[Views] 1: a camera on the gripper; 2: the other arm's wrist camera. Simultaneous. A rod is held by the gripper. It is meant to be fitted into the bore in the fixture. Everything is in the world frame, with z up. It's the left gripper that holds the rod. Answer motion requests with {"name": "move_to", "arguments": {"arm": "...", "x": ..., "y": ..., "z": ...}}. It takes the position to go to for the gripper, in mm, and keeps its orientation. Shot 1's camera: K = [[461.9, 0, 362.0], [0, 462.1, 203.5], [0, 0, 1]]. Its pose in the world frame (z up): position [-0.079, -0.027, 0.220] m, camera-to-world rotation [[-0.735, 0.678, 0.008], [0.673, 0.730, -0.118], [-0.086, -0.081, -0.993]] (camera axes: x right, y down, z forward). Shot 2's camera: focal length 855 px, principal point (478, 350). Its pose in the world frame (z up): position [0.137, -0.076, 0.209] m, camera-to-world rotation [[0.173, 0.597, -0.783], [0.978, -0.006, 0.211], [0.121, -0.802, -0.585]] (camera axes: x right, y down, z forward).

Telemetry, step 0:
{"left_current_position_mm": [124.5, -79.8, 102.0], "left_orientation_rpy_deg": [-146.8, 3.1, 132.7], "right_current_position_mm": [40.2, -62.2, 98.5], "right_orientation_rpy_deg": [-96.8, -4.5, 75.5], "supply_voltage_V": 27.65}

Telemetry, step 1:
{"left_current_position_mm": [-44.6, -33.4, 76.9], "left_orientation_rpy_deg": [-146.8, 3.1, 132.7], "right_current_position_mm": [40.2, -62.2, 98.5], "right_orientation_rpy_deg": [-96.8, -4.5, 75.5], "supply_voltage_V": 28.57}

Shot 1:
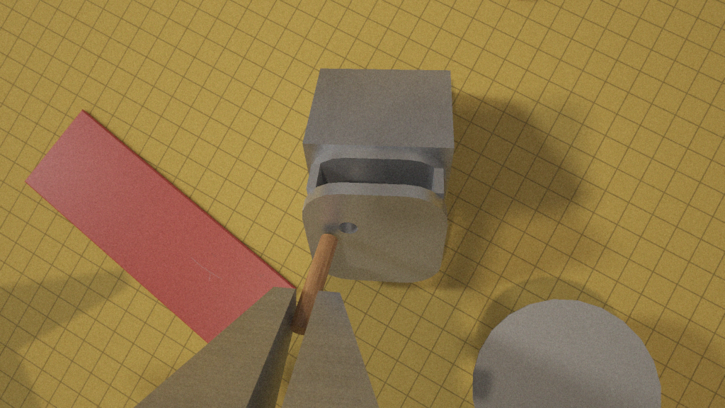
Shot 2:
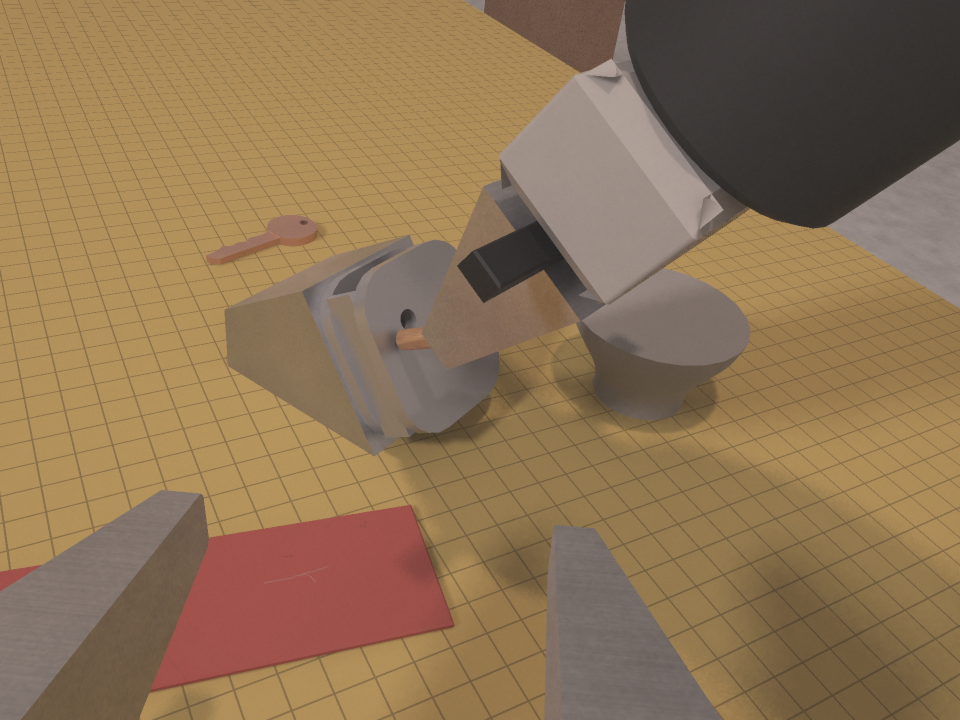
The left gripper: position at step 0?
[124.5, -79.8, 102.0]
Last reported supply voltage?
28.57 V
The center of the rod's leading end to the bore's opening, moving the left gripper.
{"name": "move_to", "arguments": {"arm": "left", "x": -51.9, "y": -31.7, "z": 78.8}}
